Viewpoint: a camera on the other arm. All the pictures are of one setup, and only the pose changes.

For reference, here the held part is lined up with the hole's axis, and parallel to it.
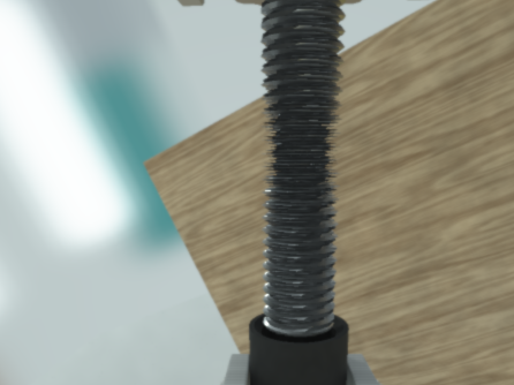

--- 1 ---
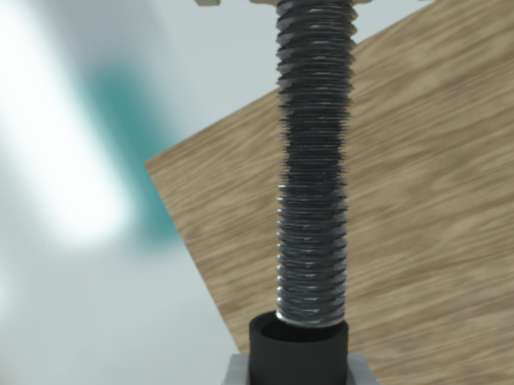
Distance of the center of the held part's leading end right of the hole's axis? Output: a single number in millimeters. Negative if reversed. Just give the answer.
+3.2

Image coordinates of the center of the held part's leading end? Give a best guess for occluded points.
[310, 316]

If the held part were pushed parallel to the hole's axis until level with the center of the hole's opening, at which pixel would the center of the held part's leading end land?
[310, 320]

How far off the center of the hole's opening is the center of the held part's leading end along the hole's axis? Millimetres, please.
1.1 mm

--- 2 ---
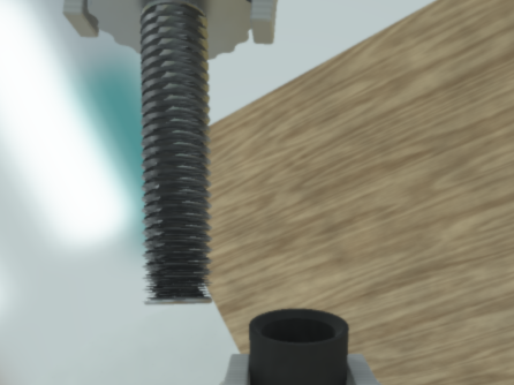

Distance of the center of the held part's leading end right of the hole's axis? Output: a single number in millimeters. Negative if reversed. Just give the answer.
-33.3

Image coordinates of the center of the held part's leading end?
[178, 304]

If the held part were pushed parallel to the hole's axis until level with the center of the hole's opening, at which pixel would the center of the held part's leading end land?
[179, 320]

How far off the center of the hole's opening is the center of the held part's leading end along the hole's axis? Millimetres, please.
4.8 mm

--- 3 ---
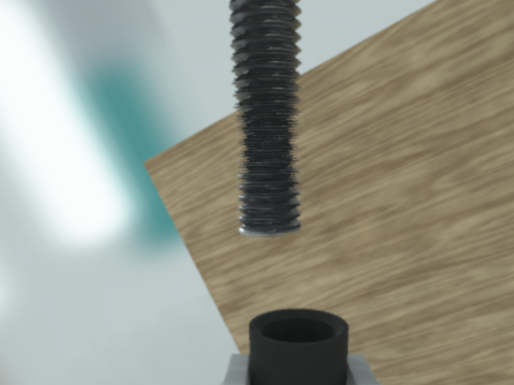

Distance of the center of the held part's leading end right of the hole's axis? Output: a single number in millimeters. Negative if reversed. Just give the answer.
-8.4

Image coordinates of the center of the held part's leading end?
[270, 231]

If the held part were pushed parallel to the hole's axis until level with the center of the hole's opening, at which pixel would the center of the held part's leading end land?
[270, 300]

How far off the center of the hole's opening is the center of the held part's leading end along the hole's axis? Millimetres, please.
22.5 mm
